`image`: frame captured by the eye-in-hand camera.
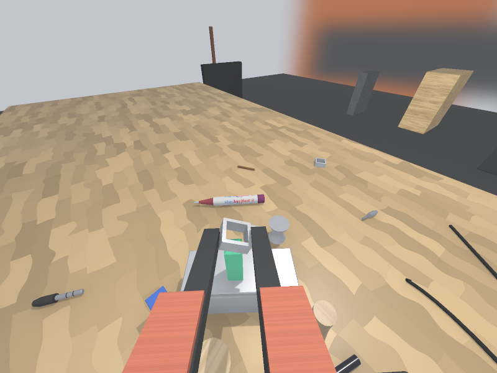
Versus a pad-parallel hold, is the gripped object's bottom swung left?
yes
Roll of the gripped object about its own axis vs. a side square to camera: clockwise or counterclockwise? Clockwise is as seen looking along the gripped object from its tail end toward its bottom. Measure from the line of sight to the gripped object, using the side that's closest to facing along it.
counterclockwise
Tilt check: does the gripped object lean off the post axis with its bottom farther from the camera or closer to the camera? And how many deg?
0 degrees
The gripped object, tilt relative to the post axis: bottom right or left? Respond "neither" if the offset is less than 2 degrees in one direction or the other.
left
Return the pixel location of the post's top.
(233,245)
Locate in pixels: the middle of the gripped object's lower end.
(233,239)
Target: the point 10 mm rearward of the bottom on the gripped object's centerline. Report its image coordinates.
(236,232)
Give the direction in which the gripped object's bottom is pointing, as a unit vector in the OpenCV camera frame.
[-0.33, 0.76, 0.57]
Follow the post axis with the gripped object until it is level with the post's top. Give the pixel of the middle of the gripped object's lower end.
(234,245)
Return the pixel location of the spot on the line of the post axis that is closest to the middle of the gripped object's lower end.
(232,238)
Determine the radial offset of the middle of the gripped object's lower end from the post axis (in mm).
1 mm
